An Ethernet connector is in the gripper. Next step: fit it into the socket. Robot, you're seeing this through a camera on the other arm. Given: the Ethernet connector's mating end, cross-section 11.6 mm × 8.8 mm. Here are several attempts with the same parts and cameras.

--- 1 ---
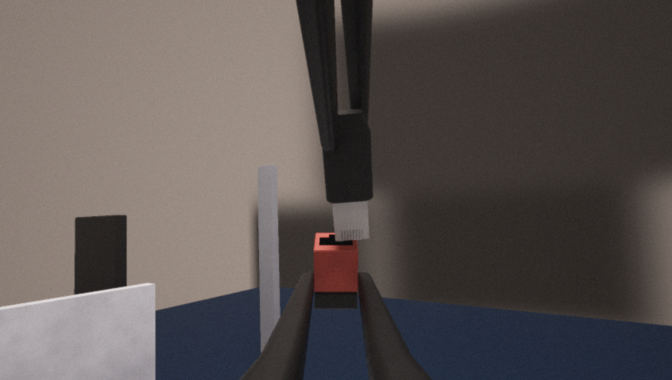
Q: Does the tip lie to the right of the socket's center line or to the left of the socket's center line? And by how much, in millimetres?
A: Right, 5.5 mm
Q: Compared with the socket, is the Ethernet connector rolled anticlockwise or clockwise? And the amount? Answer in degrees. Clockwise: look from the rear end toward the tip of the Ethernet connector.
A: Anticlockwise, 3°
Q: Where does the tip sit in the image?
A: (351, 236)
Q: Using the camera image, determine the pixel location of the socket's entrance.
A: (335, 241)
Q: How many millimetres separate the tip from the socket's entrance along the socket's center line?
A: 2.0 mm

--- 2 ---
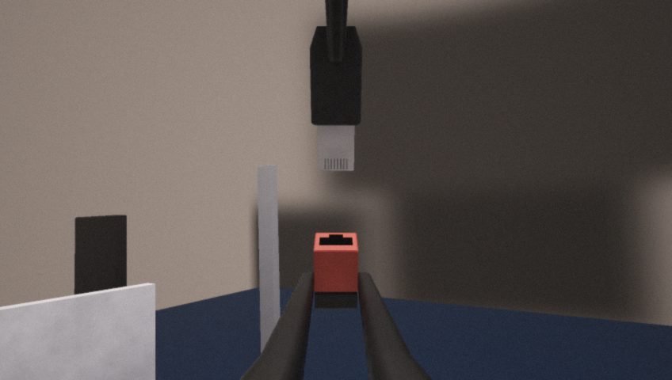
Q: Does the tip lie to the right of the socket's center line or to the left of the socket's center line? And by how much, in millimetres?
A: 0.0 mm
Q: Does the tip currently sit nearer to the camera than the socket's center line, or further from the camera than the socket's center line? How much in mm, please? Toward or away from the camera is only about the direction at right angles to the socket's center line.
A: 0.0 mm
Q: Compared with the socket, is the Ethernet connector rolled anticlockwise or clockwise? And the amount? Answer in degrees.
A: 0°
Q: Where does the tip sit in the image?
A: (335, 168)
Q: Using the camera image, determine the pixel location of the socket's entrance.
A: (335, 241)
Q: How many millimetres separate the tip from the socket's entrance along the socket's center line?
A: 26.8 mm
